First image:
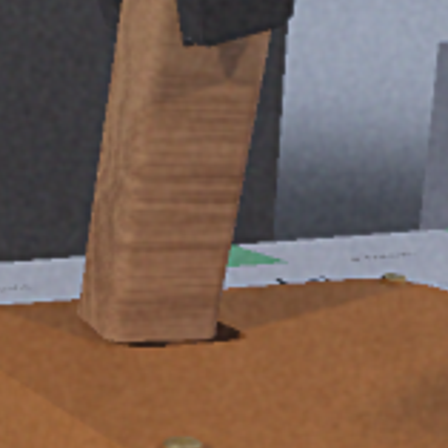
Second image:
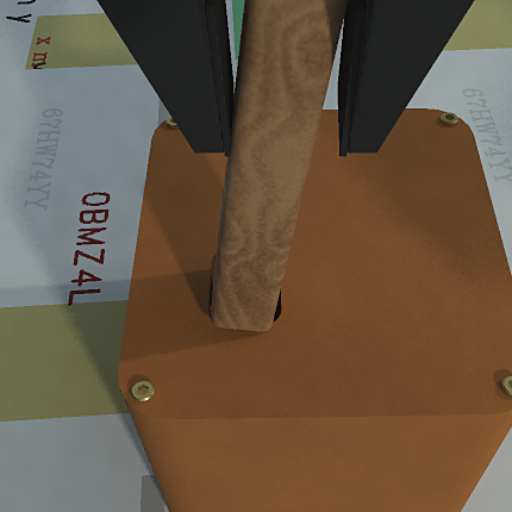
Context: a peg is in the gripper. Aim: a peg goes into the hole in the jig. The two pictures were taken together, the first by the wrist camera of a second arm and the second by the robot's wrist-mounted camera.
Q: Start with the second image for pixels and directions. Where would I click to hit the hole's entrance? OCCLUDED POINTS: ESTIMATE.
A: [245, 285]

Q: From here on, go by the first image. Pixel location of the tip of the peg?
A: [146, 323]

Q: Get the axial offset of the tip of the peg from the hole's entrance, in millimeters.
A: 1.4

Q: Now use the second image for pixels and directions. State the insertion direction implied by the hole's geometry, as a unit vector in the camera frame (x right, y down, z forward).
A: [0.00, 0.56, 0.83]

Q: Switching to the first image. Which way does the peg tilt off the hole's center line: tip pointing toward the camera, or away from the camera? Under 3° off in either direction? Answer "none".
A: Away

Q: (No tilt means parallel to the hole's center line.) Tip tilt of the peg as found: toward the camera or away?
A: As found, the tip is tilted 7° away from the camera.

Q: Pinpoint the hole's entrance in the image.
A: [170, 332]

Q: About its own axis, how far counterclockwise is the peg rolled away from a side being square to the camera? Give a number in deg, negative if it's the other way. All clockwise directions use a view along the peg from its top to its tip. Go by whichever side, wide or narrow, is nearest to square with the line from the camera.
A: 29

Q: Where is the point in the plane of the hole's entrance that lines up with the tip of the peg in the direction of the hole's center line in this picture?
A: [145, 333]

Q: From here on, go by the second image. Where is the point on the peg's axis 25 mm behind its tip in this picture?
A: [258, 200]

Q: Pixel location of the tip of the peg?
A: [242, 295]

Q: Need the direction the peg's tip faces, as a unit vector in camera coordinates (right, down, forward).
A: [-0.16, 0.58, 0.80]

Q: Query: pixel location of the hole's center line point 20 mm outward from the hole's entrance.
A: [240, 215]

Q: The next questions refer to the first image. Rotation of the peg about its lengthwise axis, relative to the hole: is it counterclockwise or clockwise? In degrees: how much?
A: 1° clockwise

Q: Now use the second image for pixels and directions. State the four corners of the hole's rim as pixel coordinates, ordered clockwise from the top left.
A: [212, 249], [280, 248], [281, 324], [207, 325]

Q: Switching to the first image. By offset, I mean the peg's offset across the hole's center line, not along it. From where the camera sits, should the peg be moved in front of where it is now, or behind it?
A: behind

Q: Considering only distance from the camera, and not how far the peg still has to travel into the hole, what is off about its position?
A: It is too close to the camera

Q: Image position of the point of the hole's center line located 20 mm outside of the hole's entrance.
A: [176, 191]

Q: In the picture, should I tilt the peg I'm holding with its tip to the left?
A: No

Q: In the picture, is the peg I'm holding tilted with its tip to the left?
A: Yes

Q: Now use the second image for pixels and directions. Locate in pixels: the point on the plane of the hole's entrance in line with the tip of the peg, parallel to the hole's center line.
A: [243, 299]

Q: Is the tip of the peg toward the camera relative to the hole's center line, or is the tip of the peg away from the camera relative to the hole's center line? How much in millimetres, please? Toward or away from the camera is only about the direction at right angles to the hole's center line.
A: 3.7 mm toward

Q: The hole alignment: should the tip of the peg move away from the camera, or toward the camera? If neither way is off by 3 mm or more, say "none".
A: Away

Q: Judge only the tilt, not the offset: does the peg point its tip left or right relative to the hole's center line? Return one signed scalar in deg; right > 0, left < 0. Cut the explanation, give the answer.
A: -10

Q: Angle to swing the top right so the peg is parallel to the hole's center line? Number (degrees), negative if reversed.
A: -10
